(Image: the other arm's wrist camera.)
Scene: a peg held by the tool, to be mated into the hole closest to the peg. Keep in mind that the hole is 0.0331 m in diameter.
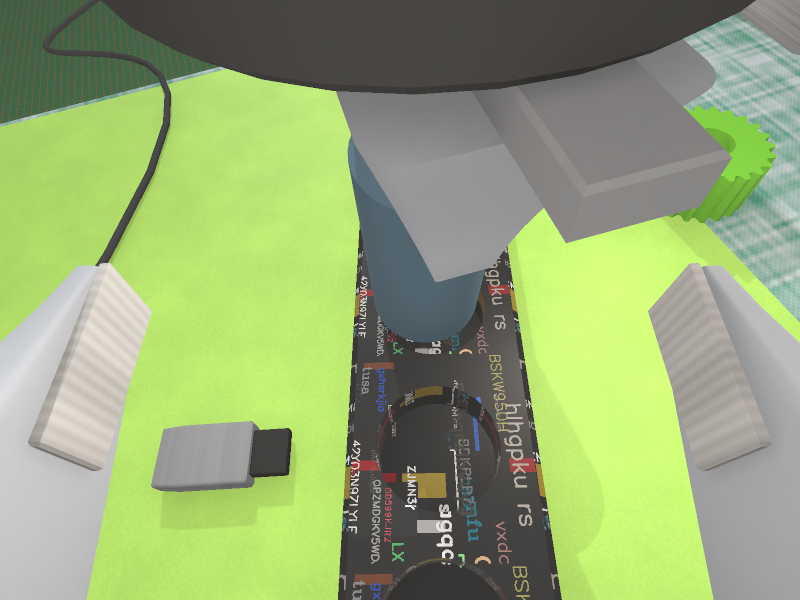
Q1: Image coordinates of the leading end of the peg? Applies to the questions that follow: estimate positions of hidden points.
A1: [425, 294]
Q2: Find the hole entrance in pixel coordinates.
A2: [431, 306]
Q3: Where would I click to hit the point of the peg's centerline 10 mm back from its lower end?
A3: [425, 278]
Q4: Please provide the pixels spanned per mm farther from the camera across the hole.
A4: 2.7
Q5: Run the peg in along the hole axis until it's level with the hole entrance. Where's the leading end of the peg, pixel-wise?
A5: [425, 301]
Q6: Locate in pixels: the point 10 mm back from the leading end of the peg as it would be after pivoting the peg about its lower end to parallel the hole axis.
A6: [424, 275]
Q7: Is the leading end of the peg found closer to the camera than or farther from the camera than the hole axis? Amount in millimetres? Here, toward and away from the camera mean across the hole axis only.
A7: 2 mm farther
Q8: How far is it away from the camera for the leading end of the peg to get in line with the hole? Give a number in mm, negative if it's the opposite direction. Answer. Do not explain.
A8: -2
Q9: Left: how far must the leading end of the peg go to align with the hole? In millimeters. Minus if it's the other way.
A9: -2
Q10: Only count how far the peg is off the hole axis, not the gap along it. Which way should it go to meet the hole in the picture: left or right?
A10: Right
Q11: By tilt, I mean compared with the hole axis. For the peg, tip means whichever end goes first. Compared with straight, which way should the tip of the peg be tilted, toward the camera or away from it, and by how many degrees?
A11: Toward the camera, 6.3°
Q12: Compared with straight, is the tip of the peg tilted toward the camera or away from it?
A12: The tip is tilted 6.3° away from the camera.
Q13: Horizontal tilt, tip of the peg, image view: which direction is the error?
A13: Left
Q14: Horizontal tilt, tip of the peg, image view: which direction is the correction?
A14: Right
